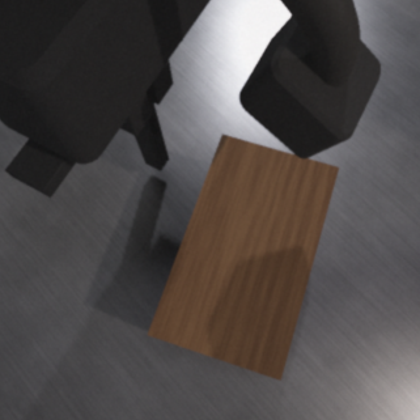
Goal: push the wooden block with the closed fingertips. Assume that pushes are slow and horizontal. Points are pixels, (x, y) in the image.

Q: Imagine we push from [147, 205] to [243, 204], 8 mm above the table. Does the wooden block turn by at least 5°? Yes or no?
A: Yes
